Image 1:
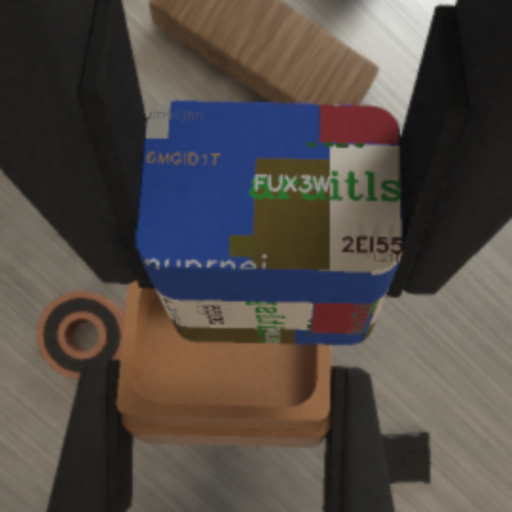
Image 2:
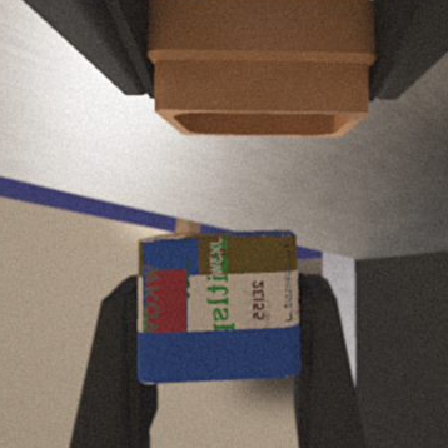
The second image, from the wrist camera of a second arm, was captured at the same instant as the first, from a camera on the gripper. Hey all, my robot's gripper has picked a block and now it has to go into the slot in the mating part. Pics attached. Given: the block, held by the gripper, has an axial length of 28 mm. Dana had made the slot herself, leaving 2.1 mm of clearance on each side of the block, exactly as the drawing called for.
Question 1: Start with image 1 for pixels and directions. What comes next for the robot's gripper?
Swing the block's rear end 2 degrees to the right, pivoting on its leading end. Move the block 10 mm to the left and 2 mm nearer to the camera. Then slide it straight in.
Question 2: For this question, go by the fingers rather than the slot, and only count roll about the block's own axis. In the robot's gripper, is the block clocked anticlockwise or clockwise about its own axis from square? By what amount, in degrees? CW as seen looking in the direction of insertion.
0 degrees
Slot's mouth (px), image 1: (227, 338)
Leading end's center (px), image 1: (274, 276)
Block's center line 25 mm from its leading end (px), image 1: (271, 197)
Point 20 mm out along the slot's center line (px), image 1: (221, 299)
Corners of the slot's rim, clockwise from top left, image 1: (141, 272), (318, 279), (317, 408), (129, 402)
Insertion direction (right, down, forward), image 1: [-0.05, 0.26, 0.96]
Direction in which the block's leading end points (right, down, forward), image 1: [-0.01, 0.24, 0.97]
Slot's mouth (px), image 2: (262, 125)
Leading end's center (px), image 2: (221, 234)
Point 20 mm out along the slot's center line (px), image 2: (261, 211)
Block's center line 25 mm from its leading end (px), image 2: (223, 344)
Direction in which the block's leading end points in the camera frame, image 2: [-0.03, -0.99, 0.10]
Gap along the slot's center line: 25 mm
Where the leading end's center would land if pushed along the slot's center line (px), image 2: (223, 127)
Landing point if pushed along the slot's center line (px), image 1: (272, 329)
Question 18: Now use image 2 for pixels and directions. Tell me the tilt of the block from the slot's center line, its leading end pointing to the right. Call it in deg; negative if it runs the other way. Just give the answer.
-2
